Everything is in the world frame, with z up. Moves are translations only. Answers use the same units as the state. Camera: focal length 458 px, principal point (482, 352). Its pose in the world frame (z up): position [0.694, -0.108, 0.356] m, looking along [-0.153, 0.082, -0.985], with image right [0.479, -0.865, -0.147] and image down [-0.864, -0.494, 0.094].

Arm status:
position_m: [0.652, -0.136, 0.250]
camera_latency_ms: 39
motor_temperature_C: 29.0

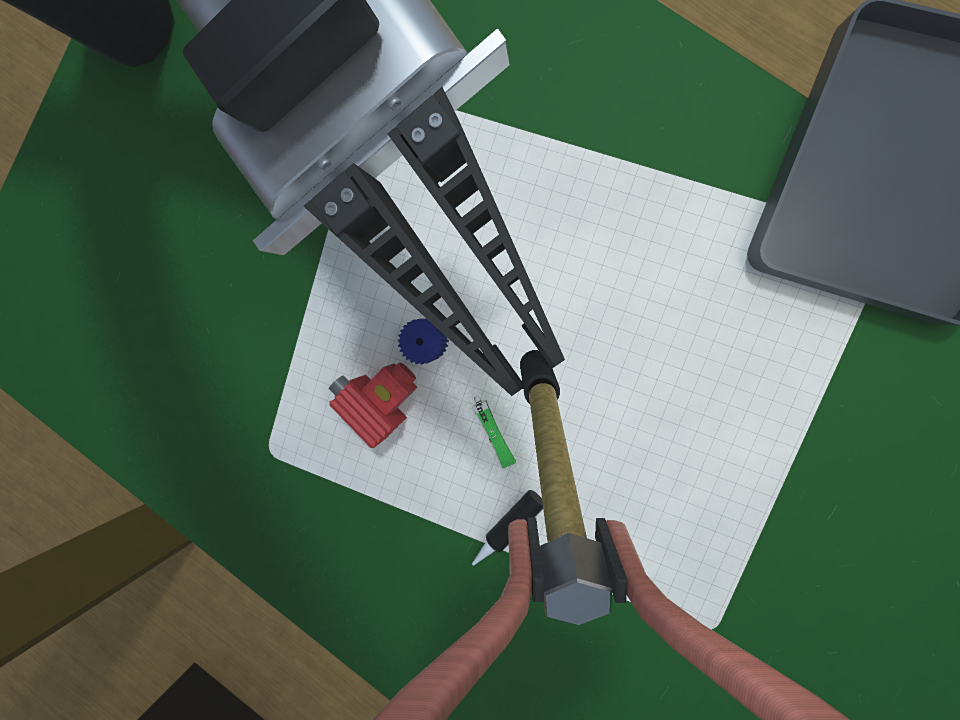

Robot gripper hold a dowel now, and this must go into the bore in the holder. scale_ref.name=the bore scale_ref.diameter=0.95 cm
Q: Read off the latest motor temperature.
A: 29.0 C
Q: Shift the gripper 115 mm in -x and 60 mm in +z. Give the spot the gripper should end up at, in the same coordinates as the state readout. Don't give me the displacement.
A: [0.537, -0.136, 0.310]
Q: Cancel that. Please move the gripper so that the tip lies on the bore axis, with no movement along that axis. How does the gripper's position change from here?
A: [-0.002, -0.002, 0.000]
